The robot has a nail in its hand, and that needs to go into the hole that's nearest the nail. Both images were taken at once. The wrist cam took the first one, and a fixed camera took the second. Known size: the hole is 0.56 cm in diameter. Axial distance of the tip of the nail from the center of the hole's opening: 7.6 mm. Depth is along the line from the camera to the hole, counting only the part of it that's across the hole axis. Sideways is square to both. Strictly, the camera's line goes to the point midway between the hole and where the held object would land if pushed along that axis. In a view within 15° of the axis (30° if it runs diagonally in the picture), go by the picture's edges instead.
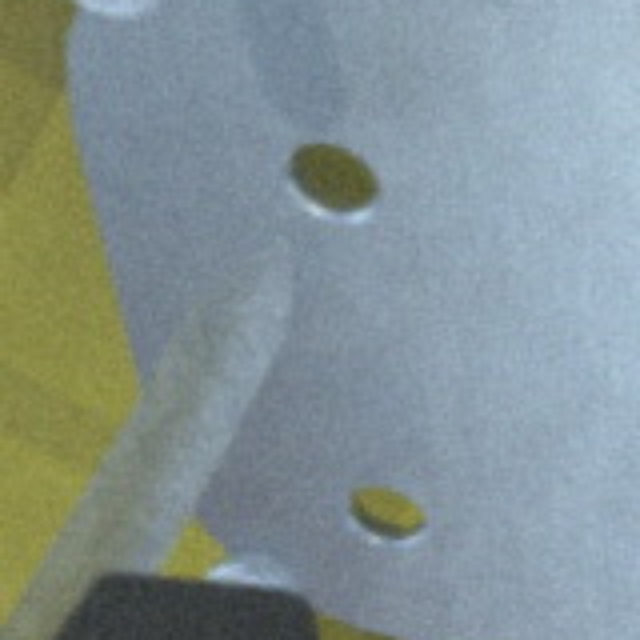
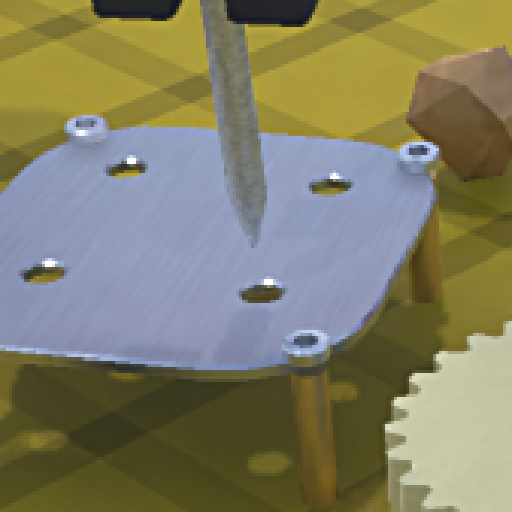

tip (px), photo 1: (287,238)
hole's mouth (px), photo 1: (331,182)
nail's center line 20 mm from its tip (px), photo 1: (168,448)
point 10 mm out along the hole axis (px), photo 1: (275,275)
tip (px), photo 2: (254,246)
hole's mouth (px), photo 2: (262,291)
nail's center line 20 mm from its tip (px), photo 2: (236,112)
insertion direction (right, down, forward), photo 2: [0.00, 0.86, 0.51]
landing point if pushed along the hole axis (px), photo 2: (259,295)
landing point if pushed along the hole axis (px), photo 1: (329,168)
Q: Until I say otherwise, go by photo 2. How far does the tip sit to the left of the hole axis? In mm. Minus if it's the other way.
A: 0
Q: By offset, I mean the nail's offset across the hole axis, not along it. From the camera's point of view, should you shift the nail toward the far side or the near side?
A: The far side
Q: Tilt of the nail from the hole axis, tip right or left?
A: right
